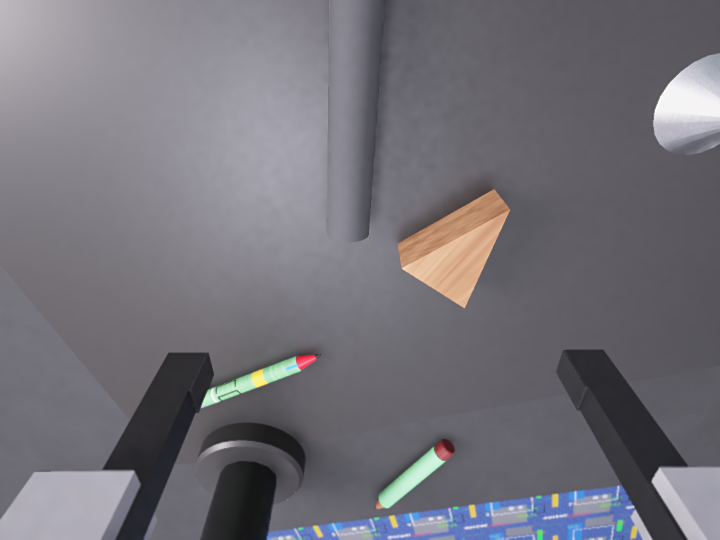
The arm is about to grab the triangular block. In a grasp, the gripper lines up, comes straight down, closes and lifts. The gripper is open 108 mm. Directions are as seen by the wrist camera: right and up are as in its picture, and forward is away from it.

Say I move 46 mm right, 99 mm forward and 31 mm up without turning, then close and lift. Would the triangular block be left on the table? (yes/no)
yes

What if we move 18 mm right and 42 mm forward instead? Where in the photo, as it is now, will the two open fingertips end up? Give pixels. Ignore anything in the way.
(291, 340) and (554, 338)

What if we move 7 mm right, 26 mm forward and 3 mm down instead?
(256, 354) and (546, 352)
